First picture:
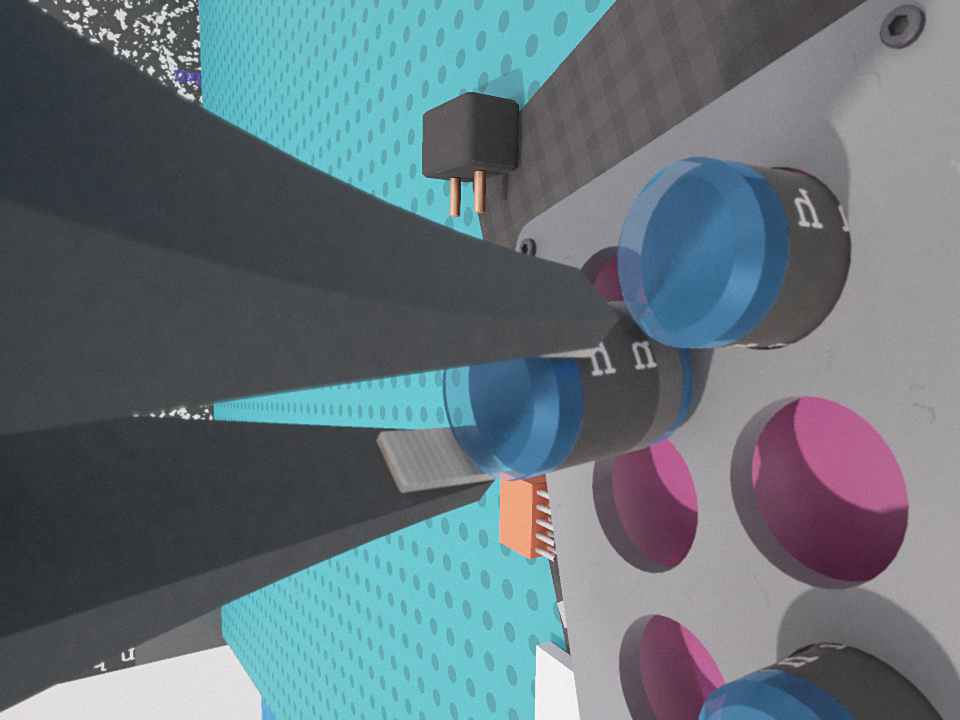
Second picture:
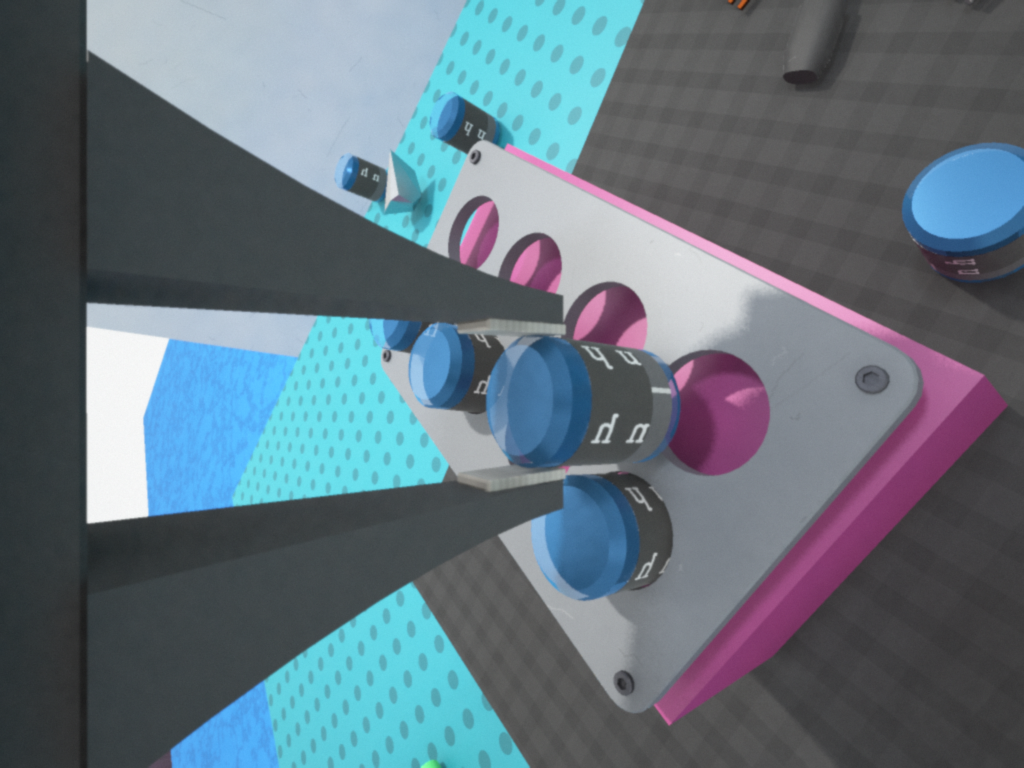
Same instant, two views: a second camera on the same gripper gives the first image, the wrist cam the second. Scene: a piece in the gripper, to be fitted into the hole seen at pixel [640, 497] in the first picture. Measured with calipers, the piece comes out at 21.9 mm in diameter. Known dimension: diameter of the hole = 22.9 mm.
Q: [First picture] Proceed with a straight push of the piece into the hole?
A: Not yet. Swing the piece's rear end 4 deg up in the image and 7 deg farther from the camera, pivoting on its leading end. Shift the piece 18.8 mm down in the image and 5.9 mm farther from the camera. Then guide it straight in.
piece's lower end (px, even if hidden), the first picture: (638, 373)
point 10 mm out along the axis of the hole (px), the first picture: (590, 506)
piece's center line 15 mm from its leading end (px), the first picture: (568, 383)
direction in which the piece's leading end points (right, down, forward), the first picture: [0.78, -0.08, 0.62]
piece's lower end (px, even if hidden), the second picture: (639, 405)
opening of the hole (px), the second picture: (600, 333)
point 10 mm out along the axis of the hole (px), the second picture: (571, 324)
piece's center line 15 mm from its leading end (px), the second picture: (583, 403)
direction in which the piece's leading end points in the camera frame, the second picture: [0.80, 0.07, 0.59]
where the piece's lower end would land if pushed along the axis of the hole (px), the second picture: (645, 406)
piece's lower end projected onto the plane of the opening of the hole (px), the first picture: (649, 372)
